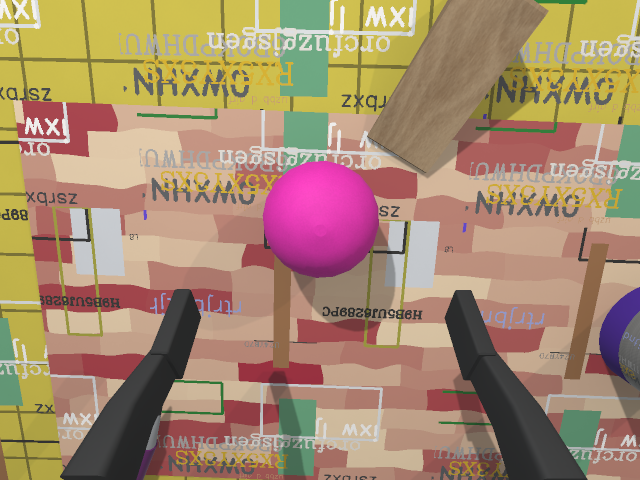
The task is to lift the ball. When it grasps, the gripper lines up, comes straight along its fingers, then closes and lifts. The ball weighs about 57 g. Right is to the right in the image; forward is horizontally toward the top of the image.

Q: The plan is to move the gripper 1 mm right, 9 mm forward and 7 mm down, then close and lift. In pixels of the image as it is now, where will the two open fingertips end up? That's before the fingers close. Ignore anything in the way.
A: [202, 277] and [447, 277]

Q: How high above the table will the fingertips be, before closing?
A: 59 mm

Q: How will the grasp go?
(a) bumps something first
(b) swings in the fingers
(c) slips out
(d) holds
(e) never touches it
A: e
